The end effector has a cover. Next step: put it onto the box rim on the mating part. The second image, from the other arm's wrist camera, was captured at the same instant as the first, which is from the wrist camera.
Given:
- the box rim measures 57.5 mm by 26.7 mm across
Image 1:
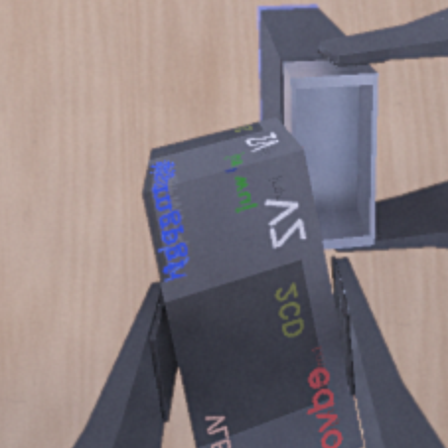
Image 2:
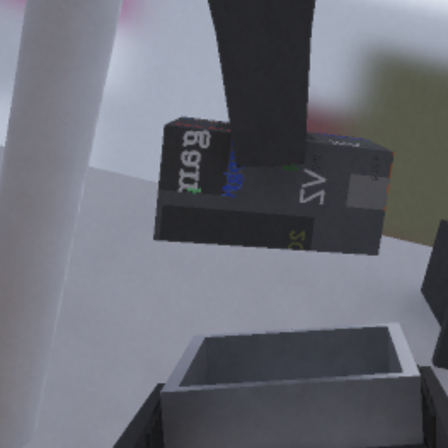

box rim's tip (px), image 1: (334, 165)
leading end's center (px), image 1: (240, 251)
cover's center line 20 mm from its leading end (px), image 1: (250, 294)
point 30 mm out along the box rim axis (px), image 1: (361, 224)
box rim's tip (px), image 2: (294, 353)
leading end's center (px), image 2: (268, 230)
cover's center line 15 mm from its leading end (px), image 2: (274, 184)
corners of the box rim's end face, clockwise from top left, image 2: (194, 335), (398, 322), (420, 375), (160, 392)
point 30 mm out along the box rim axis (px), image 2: (287, 234)
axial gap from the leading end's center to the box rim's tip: 24.4 mm
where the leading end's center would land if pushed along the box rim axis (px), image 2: (273, 306)
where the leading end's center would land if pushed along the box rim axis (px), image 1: (236, 198)
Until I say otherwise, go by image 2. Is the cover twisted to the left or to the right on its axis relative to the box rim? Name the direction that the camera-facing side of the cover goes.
right
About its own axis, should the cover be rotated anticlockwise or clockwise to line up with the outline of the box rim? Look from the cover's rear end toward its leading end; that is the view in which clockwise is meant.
clockwise
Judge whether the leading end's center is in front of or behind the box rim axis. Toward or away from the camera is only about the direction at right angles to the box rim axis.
behind
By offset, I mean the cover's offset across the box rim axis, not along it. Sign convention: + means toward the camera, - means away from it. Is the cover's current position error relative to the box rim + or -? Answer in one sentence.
The error is -.
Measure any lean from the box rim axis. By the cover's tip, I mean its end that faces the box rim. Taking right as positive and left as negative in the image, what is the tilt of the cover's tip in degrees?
-10°
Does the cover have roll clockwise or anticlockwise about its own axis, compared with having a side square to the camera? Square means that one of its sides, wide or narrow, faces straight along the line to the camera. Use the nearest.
anticlockwise
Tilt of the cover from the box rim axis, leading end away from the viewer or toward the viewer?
away
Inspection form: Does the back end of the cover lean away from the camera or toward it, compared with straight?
The back end leans 5° toward the camera.
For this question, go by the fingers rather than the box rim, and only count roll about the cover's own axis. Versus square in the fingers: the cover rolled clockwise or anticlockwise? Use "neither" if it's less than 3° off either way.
anticlockwise
